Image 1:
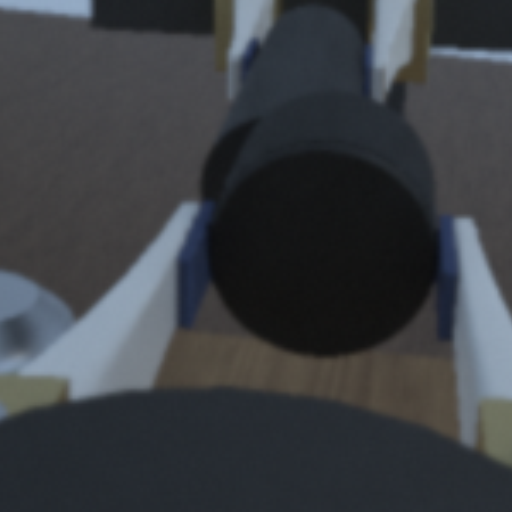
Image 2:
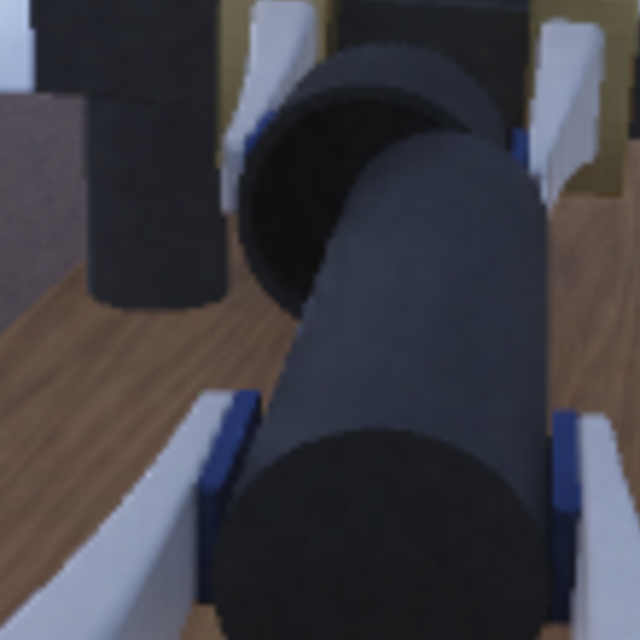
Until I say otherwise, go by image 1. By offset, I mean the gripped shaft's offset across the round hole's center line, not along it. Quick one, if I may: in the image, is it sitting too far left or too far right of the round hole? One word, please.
left
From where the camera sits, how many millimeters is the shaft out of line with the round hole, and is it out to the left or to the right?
8.7 mm, to the left
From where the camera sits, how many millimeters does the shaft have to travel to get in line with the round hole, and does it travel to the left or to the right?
8.7 mm, to the right
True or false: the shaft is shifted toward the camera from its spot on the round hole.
False
